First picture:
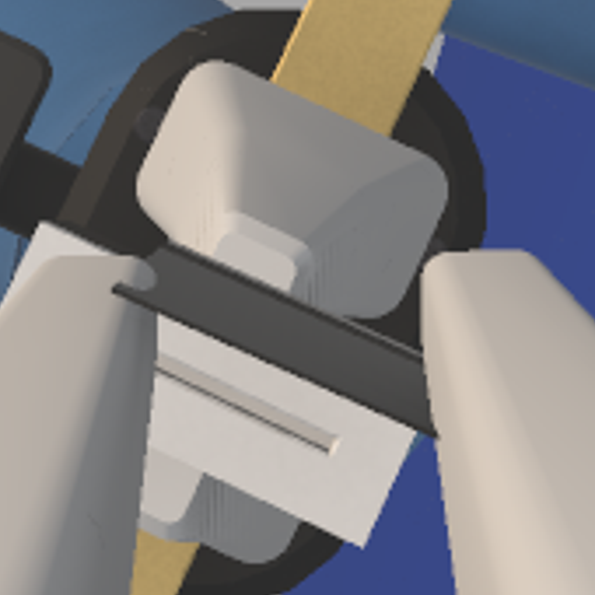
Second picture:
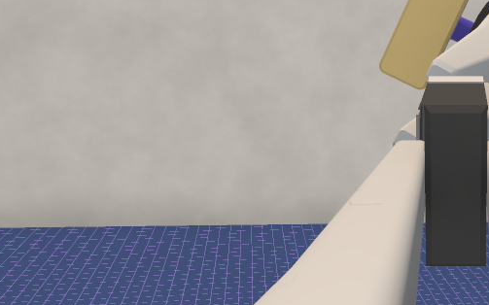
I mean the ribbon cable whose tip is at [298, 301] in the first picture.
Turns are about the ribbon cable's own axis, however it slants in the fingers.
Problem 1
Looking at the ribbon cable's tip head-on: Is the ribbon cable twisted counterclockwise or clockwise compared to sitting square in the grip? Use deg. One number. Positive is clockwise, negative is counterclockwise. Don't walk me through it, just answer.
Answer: -25
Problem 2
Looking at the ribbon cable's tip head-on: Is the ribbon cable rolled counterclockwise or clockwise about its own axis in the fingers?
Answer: Counterclockwise
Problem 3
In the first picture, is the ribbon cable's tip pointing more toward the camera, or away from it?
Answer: Away
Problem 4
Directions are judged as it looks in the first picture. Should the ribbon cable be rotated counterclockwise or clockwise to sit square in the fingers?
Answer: Counterclockwise
